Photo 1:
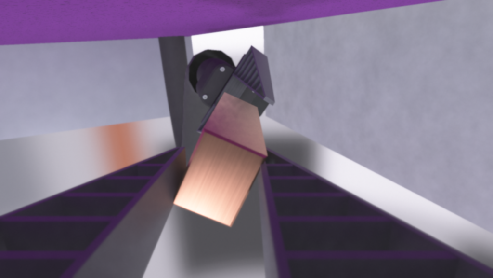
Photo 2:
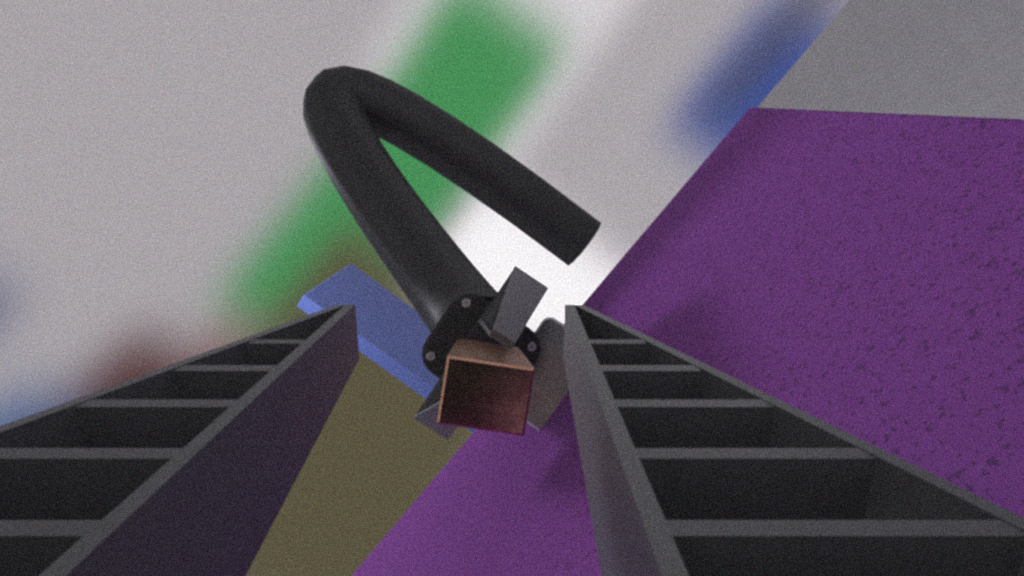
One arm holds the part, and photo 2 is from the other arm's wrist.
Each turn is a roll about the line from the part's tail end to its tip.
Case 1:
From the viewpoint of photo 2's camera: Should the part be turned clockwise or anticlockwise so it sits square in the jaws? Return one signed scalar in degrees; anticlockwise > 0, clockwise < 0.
-25

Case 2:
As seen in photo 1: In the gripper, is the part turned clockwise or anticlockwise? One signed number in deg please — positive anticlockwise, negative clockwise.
-25

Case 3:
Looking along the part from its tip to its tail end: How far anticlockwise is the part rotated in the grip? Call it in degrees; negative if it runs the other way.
+25
